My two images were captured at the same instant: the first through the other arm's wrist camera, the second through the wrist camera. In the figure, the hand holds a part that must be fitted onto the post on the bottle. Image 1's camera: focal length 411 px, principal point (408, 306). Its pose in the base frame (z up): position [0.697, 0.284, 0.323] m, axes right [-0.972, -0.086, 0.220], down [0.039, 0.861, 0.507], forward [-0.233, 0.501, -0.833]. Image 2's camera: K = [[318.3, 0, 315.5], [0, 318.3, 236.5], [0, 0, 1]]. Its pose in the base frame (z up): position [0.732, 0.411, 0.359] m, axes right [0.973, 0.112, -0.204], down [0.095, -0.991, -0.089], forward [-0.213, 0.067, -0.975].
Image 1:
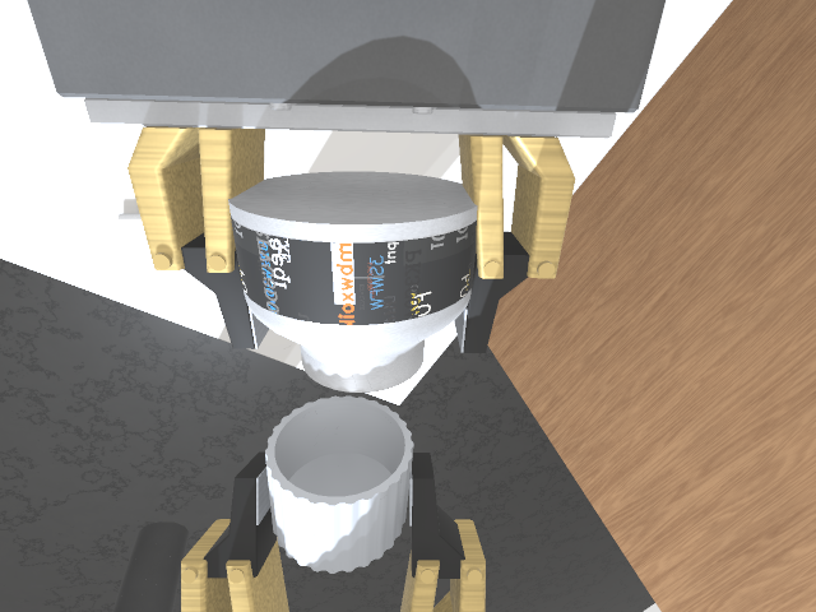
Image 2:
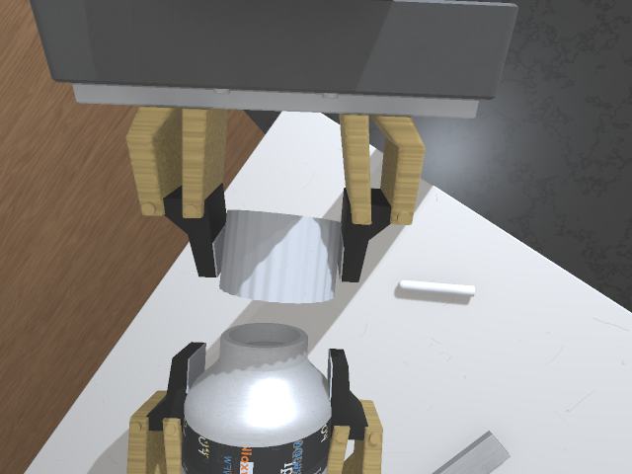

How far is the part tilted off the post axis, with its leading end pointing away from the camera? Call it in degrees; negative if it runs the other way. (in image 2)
1
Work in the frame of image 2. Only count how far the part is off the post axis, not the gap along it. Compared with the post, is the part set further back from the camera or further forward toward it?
Further forward
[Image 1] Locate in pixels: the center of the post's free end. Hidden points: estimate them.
(363, 356)
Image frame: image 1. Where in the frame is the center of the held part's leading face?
(341, 442)
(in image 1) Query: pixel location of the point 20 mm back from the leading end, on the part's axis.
(341, 483)
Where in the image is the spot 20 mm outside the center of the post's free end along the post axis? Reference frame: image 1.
(365, 401)
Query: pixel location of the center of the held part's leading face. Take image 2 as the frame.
(277, 290)
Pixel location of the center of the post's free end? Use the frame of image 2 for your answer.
(265, 333)
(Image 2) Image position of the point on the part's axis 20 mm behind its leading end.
(282, 244)
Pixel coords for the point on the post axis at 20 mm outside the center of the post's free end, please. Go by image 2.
(267, 292)
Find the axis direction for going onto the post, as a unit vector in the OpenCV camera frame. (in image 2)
[-0.05, 1.00, -0.01]
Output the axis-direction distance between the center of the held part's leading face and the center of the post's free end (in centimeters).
2.41
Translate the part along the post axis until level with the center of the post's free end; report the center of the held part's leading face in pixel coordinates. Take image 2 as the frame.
(274, 345)
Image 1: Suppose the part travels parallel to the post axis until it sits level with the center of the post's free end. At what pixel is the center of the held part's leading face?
(337, 384)
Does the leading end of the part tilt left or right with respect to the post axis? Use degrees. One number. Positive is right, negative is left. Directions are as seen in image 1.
3
